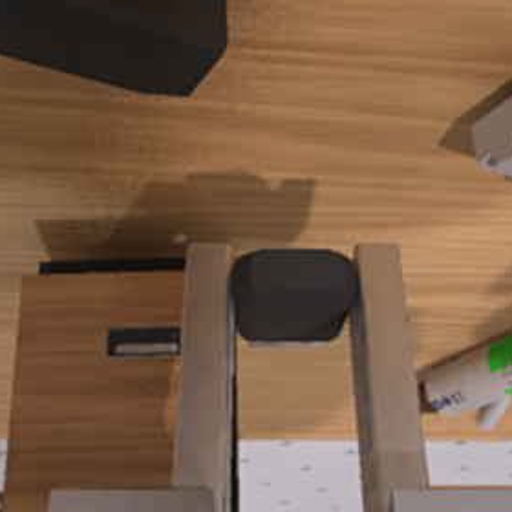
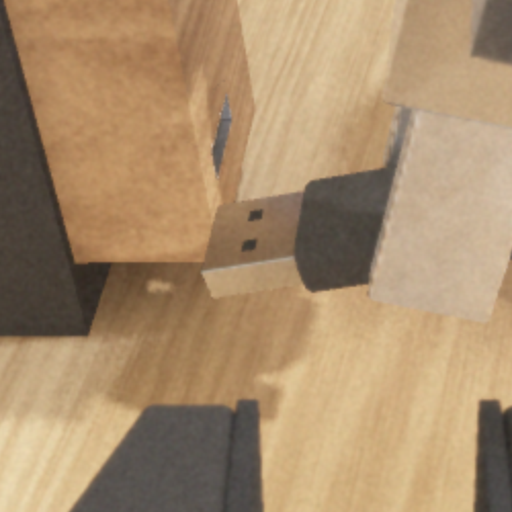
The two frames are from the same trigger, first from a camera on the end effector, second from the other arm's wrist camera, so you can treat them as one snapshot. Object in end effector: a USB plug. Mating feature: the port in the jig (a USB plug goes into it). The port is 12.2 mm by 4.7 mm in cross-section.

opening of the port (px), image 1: (146, 341)
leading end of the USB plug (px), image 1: (287, 333)
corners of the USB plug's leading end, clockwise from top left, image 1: (248, 319), (325, 319), (326, 347), (248, 347)
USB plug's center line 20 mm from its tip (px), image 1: (290, 307)
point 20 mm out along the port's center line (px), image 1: (131, 290)
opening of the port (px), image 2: (221, 135)
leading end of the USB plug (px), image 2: (214, 250)
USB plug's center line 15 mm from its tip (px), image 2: (331, 232)
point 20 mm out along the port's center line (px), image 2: (367, 133)
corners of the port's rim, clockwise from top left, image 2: (226, 93), (231, 120), (216, 179), (211, 152)
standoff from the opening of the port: 2.9 mm
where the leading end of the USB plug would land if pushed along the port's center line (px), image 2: (190, 251)
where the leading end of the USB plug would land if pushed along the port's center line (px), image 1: (286, 340)

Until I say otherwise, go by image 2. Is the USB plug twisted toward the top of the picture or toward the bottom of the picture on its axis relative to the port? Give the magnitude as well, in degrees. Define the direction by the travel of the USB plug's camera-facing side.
2° up

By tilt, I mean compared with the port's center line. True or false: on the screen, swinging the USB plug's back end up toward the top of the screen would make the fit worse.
True

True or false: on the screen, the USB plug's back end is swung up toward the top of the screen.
True

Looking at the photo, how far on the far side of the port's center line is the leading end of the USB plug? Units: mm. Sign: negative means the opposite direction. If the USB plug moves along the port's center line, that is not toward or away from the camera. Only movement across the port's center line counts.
-16.8

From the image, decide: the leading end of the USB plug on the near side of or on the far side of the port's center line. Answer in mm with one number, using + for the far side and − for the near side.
-16.8

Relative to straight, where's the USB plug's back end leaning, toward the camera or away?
It's leaning toward the camera.
